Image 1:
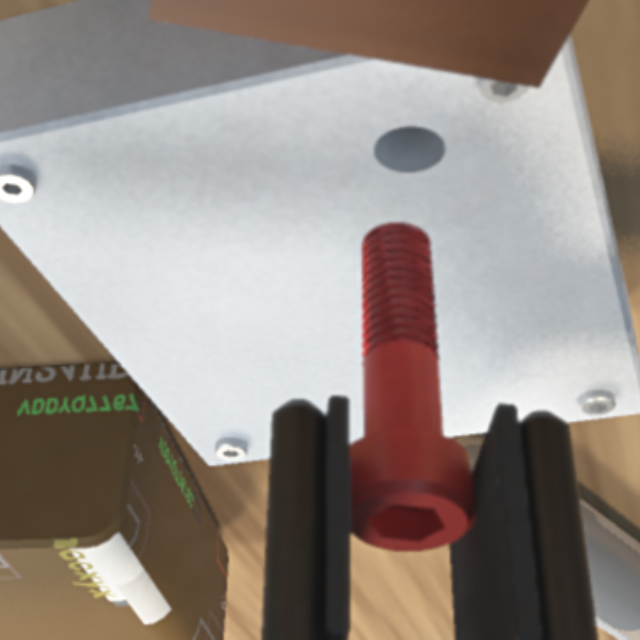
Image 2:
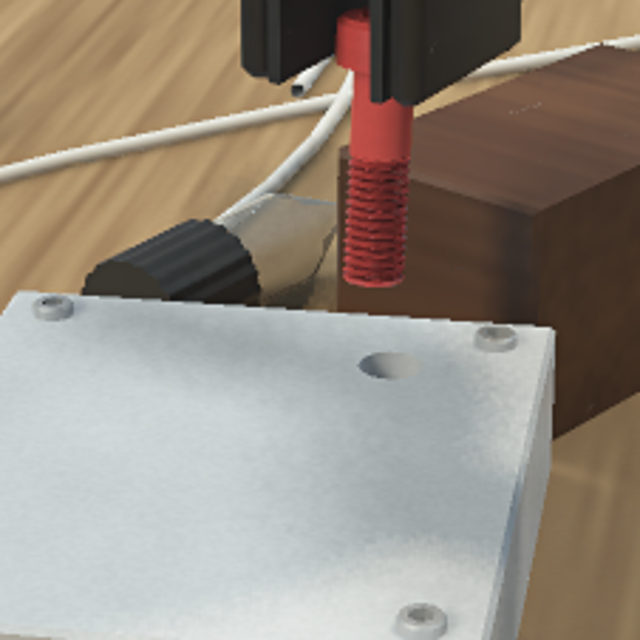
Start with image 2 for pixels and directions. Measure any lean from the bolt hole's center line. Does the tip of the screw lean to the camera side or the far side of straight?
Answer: It leans to the camera side, by 5°.
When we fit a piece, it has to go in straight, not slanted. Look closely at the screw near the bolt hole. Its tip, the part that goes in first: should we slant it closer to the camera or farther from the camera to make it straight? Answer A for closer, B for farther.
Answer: B
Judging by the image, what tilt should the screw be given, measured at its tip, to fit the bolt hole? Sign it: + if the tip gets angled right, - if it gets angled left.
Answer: 2°
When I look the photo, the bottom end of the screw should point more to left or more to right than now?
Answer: right
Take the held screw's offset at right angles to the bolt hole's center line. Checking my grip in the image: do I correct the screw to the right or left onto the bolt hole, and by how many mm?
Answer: Right, 1.8 mm
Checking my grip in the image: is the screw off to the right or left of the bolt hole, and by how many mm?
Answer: Left, 1.8 mm
